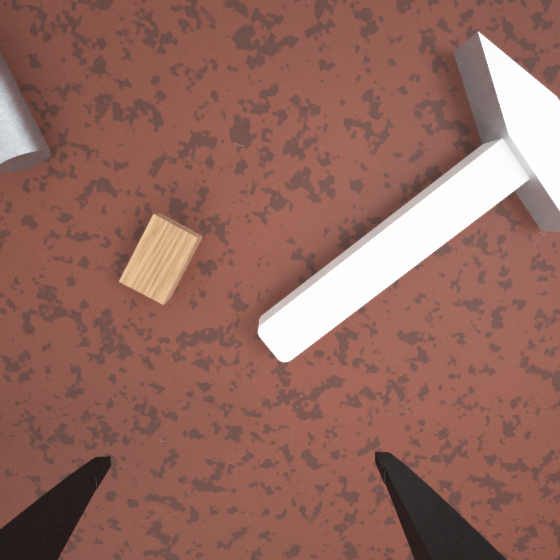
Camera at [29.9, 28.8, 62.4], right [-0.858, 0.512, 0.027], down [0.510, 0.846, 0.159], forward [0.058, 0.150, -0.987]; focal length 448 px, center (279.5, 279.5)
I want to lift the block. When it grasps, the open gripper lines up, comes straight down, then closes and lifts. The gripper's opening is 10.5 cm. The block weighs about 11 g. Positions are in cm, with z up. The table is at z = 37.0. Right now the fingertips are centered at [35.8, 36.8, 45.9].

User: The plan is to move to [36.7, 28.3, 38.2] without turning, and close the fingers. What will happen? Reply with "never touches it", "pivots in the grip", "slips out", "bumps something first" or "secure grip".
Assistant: secure grip

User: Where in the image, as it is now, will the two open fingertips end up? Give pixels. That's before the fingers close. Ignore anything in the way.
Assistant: [54, 265] and [251, 264]
